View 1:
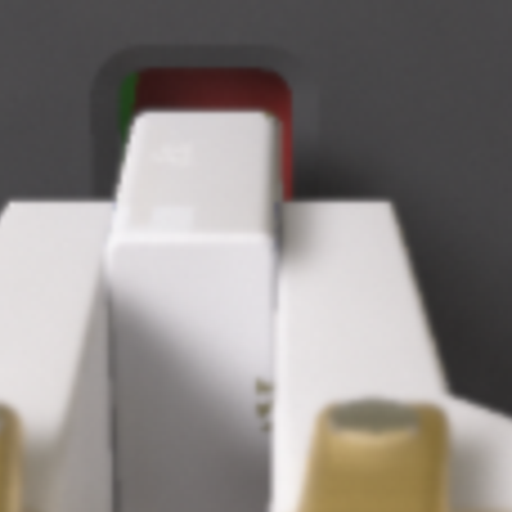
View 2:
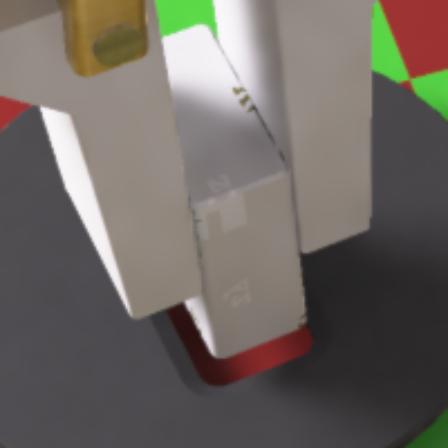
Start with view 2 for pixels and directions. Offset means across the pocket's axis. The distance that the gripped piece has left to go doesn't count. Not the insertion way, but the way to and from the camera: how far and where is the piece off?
0.8 mm too close to the camera
